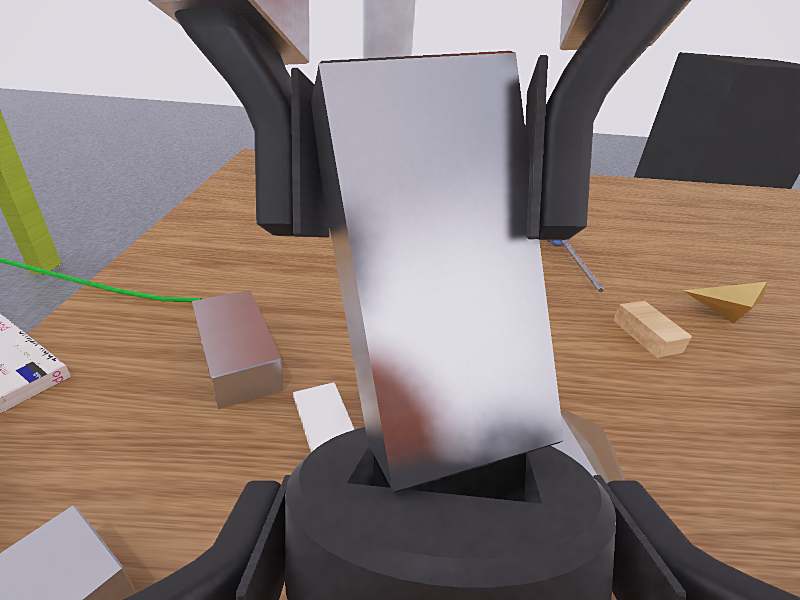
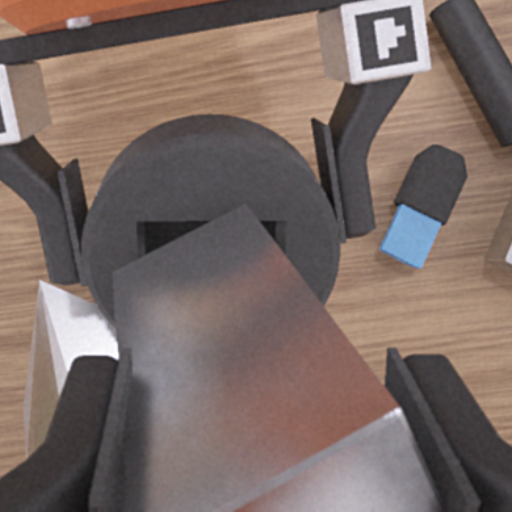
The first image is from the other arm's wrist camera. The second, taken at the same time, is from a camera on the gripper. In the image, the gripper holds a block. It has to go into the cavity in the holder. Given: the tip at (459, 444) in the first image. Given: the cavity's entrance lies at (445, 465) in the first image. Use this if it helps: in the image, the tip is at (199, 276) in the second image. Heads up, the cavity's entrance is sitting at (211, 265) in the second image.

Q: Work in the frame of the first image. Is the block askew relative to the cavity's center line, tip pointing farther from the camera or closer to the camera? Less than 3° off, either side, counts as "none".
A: farther

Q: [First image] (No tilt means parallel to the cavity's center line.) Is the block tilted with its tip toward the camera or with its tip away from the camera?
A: It's tilted 5° with its tip away from the camera.

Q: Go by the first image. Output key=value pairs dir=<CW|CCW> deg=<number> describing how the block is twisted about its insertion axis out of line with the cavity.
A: dir=CCW deg=25

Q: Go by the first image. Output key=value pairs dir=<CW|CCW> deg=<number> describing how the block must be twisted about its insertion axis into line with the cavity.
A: dir=CW deg=25

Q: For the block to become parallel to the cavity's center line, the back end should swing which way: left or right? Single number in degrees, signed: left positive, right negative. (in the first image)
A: -10

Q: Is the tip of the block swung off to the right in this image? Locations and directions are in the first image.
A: Yes.

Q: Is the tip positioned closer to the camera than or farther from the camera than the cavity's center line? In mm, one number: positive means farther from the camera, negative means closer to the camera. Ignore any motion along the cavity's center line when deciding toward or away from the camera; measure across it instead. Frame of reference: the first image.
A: 0.0

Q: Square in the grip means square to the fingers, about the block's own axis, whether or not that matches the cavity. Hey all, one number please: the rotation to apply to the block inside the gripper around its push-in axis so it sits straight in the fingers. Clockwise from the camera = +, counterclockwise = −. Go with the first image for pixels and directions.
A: 25°
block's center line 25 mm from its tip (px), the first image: (440, 318)
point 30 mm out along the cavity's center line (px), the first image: (450, 312)
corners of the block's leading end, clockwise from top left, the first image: (371, 445), (505, 409), (559, 443), (396, 492)
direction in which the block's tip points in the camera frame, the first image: [0.16, 0.98, 0.12]
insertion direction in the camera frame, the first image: [-0.03, 1.00, 0.06]
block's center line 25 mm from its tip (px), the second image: (223, 338)
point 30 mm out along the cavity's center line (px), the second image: (214, 352)
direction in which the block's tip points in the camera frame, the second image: [-0.17, -0.19, 0.97]
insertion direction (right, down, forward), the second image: [0.01, -0.27, 0.96]
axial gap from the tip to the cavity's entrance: 4.4 mm
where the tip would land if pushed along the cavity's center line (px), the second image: (199, 266)
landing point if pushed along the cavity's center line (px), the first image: (458, 466)

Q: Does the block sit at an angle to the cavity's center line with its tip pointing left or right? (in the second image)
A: left
